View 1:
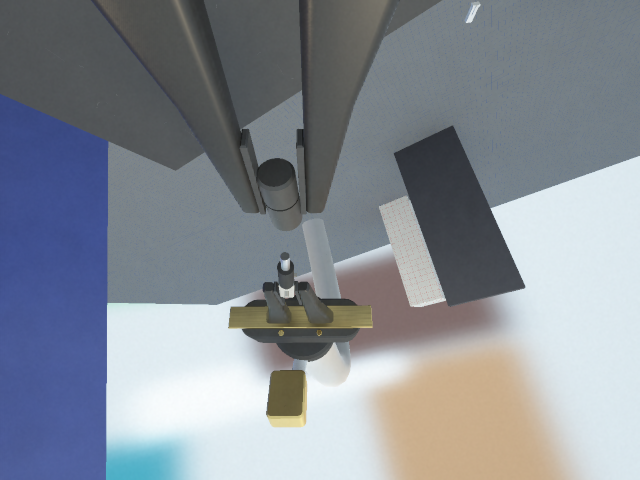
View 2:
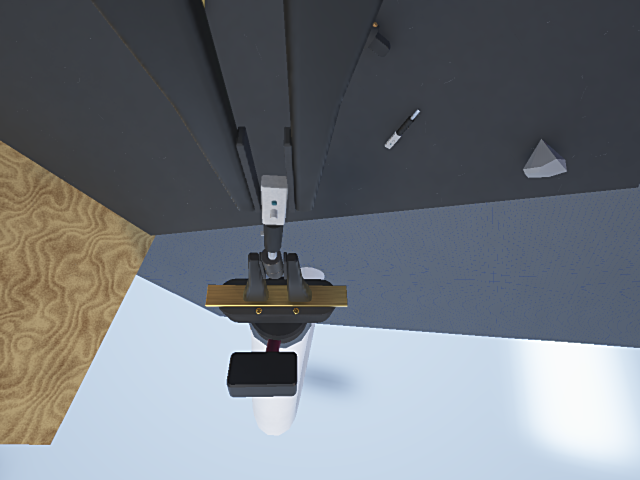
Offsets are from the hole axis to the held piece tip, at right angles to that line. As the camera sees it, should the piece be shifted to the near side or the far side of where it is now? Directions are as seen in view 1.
the far side
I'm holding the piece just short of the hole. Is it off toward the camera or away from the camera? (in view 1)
It's off toward the camera.
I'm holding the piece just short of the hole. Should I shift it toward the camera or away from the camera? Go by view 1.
I should shift it away from the camera.
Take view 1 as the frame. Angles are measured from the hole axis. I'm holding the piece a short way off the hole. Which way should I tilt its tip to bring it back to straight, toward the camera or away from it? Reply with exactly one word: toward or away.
away
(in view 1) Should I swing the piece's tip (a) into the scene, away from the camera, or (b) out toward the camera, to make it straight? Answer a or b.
a
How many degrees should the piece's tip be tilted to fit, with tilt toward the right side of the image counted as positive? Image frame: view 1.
-6°
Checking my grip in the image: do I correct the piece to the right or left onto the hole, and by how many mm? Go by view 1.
Right, 5.5 mm
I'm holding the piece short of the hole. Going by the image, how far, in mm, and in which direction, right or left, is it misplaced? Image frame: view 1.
5.5 mm, left
